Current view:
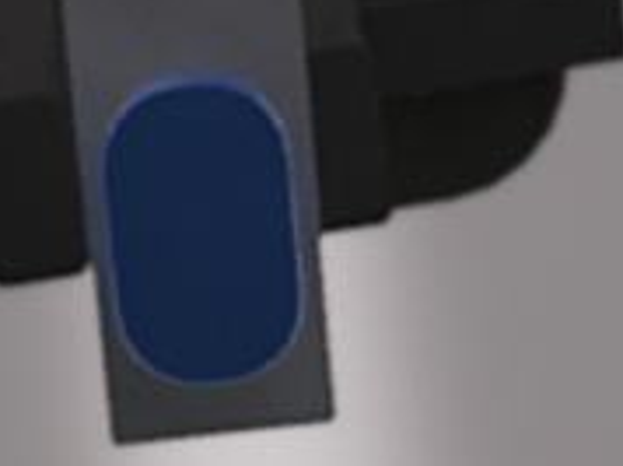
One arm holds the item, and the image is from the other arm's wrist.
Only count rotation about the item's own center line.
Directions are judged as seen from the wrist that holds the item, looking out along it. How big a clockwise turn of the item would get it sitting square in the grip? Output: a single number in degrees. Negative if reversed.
3.8
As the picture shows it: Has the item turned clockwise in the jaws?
yes
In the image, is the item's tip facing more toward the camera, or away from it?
toward
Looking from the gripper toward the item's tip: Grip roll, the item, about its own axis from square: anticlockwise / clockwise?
anticlockwise
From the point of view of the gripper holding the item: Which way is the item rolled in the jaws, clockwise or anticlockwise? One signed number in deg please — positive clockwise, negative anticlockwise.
-3.8
